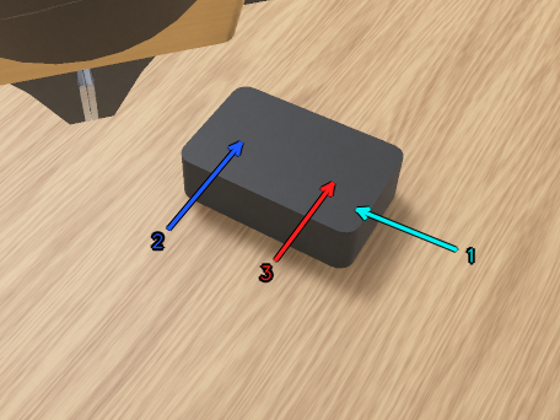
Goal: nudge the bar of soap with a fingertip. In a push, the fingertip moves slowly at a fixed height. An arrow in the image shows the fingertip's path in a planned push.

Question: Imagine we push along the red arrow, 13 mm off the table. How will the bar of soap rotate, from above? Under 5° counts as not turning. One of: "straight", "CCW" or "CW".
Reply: CCW
